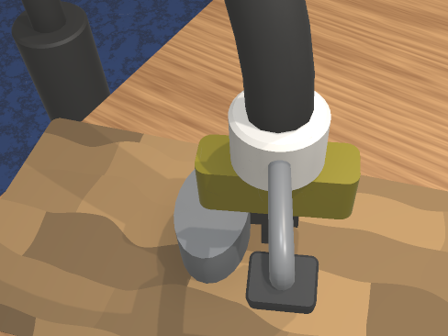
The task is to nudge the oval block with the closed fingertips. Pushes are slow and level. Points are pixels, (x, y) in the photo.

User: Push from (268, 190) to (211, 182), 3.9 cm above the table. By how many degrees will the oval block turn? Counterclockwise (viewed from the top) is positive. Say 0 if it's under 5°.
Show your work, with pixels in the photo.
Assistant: In the photo, it goes mostly left.
The center of mass is at (213, 219). Projected to the push's height, it's at (212, 208).
The push's line passes above the center of mass.
Pushing left, above the center of mass, turns it counterclockwise.
Answer: 38
